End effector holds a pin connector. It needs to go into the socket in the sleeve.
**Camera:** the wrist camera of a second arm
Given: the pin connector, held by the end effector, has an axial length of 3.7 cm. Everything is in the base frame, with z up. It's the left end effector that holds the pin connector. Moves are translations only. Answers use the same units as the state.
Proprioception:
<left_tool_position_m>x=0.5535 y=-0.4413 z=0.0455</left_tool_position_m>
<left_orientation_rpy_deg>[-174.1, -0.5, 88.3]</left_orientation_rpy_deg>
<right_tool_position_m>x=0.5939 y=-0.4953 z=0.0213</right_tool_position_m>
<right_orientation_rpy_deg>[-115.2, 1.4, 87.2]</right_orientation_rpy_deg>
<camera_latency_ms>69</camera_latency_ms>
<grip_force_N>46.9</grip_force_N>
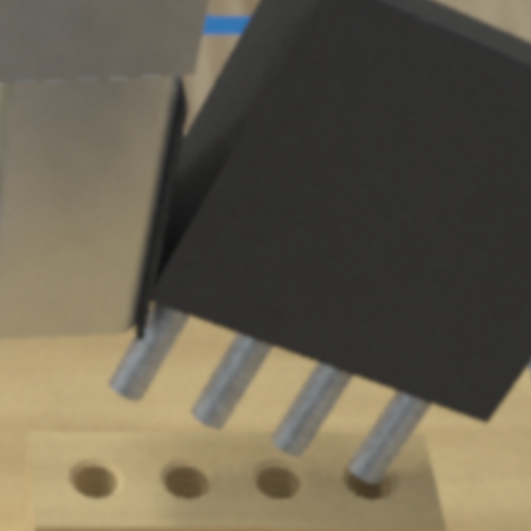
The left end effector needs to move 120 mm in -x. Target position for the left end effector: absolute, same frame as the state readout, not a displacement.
x=0.4335 y=-0.4413 z=0.0455

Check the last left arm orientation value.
[-174.1, -0.5, 88.3]
